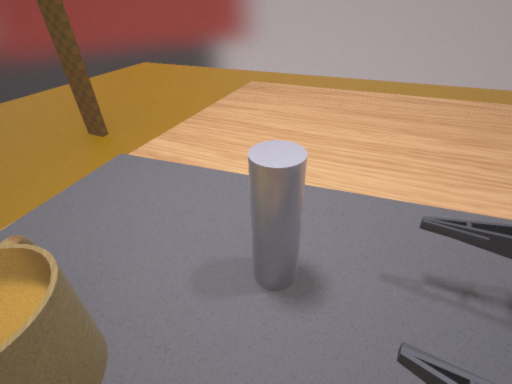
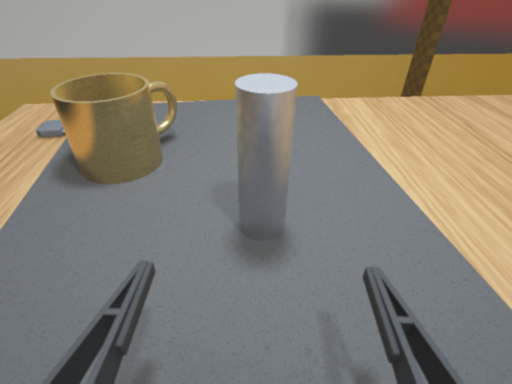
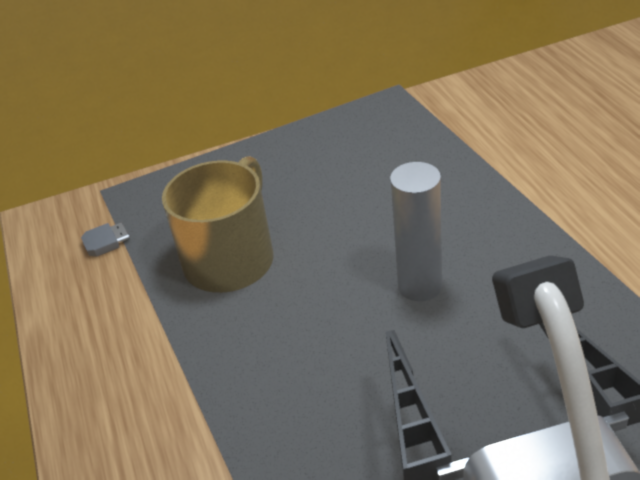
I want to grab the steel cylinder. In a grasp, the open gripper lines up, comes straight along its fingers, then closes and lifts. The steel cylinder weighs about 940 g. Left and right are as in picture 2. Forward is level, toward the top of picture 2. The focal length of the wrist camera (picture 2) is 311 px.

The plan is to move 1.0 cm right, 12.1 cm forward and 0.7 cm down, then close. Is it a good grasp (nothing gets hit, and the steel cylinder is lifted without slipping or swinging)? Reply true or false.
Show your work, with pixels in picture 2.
Open fingertips: (208, 151) and (331, 154)
Their height above the table: 5.0 cm
Way in: clear.
The fingers overlap it by 4.7 cm from their tips.
Width at the pads: 3.6 cm
Once gripped, the pads press on it head-on.
Weight: about 940 g
Center of mass: (263, 164)
The pads can hold that.
Answer: true
